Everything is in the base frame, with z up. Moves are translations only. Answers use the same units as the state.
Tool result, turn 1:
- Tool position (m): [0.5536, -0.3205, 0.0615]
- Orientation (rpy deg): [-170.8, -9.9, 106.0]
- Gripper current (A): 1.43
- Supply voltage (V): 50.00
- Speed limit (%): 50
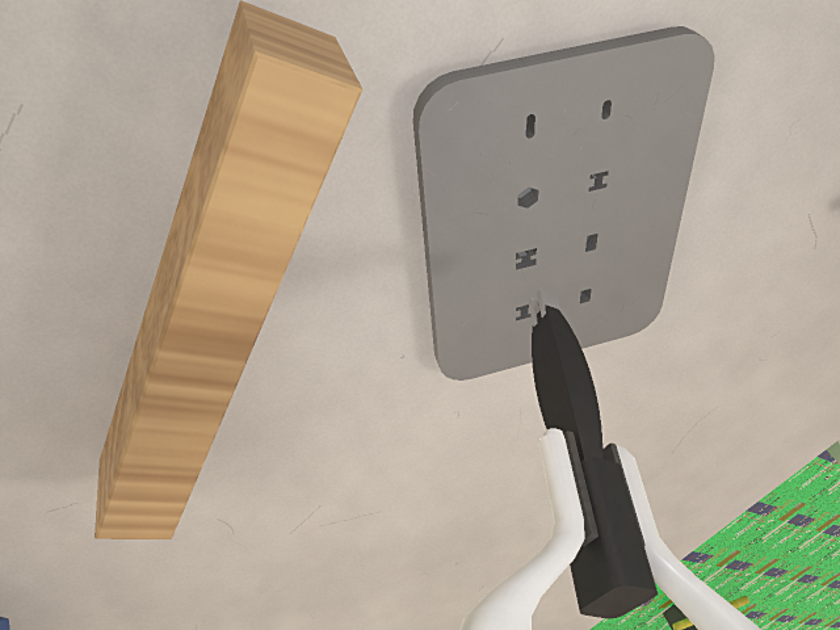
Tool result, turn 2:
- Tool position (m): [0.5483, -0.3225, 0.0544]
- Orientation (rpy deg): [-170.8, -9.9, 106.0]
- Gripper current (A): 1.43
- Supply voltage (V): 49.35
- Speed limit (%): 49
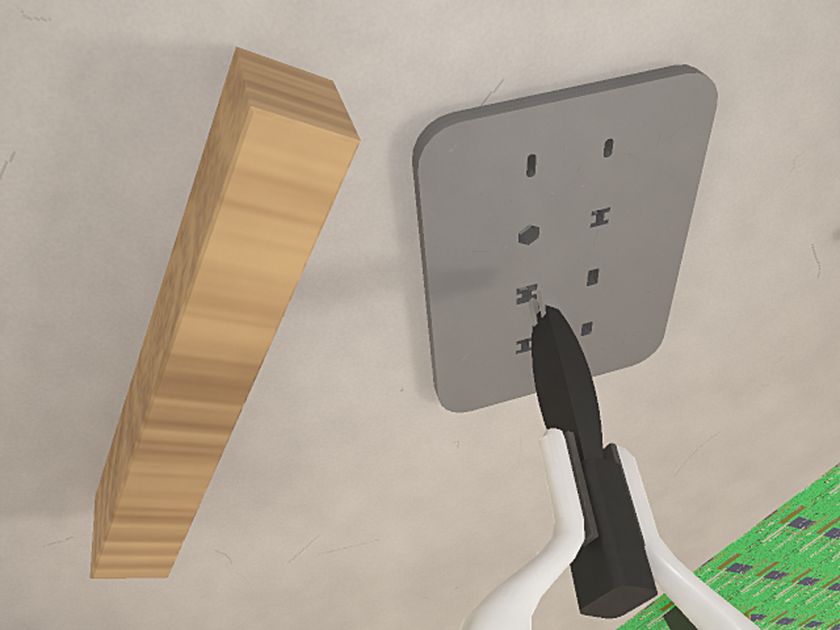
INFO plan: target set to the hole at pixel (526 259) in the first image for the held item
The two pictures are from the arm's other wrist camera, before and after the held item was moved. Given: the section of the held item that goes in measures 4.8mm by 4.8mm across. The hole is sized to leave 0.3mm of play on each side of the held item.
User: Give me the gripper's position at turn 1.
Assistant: [0.5536, -0.3205, 0.0615]
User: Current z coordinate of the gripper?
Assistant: 0.0544
